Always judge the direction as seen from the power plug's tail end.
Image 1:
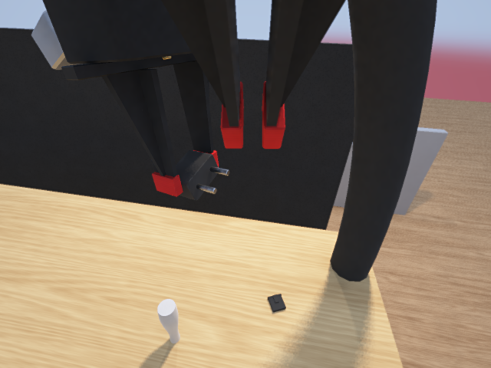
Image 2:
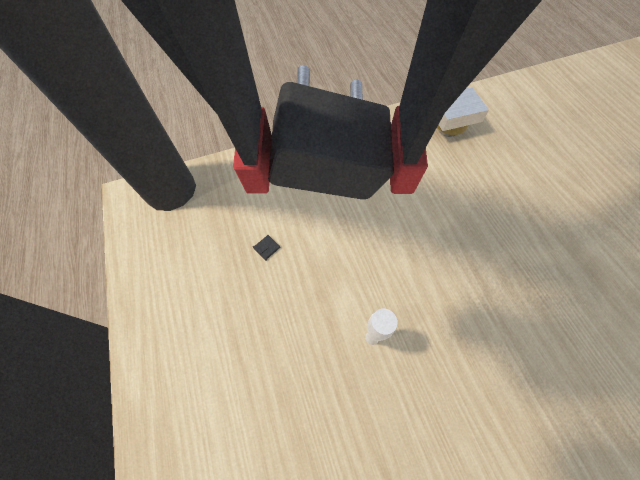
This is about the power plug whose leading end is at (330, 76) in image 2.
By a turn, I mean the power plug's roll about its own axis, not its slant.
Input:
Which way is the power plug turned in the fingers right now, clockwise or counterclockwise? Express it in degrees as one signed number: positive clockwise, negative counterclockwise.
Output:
+18
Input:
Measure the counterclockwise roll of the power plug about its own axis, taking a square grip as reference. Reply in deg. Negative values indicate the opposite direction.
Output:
-18
